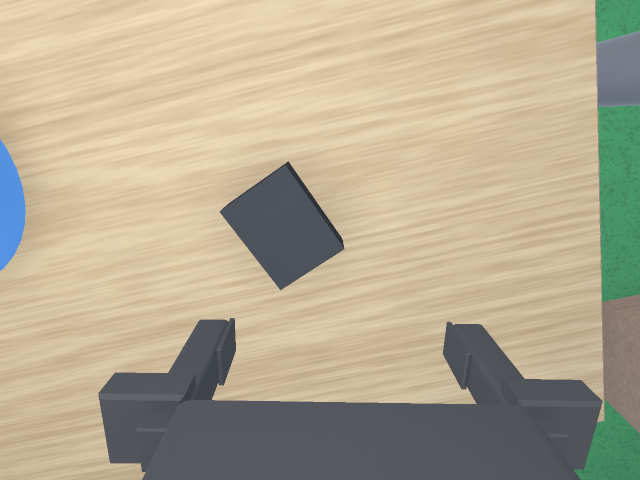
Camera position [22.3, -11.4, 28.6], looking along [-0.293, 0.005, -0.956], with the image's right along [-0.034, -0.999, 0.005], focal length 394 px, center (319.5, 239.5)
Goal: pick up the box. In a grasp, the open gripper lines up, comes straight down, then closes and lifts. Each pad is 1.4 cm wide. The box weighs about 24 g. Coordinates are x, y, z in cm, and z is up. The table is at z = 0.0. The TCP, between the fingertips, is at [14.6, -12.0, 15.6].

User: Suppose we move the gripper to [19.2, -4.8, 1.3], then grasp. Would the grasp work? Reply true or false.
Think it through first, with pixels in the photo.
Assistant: Open fingertips: [165, 168] and [279, 170]
Their height above the table: 1.3 cm
Way in: a finger hits the box at [278, 170].
Answer: false
